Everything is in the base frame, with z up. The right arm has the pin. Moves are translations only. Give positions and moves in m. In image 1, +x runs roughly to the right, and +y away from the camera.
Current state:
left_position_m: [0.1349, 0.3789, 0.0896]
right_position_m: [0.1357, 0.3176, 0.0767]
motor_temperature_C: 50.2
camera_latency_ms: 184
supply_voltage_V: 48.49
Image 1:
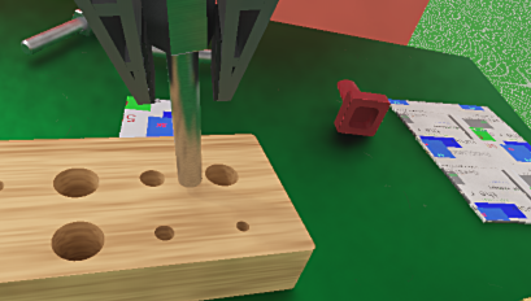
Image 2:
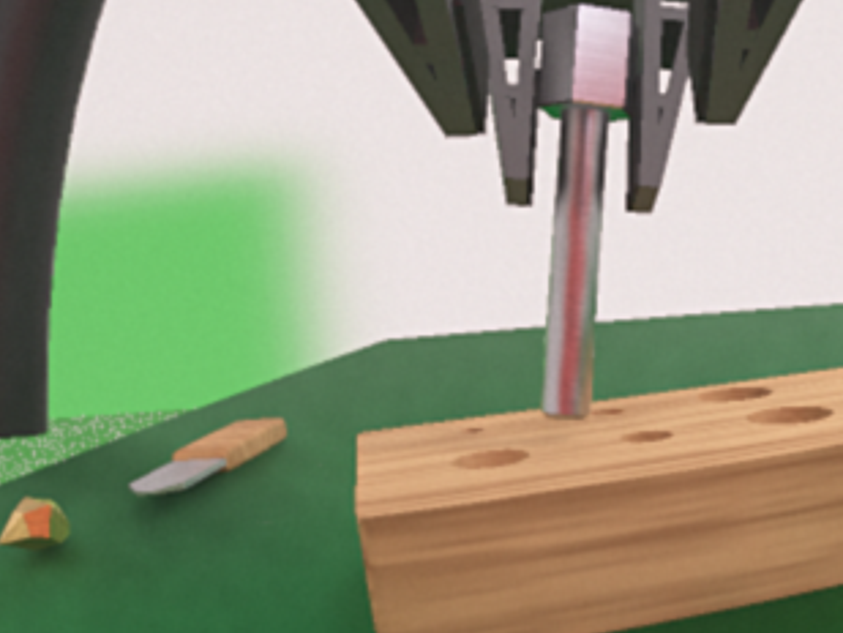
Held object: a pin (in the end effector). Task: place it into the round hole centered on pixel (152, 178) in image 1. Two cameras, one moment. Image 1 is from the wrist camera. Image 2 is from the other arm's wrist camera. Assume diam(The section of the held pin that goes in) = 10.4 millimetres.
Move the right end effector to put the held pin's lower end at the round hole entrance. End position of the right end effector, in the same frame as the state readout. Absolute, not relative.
[0.1196, 0.3224, 0.0723]
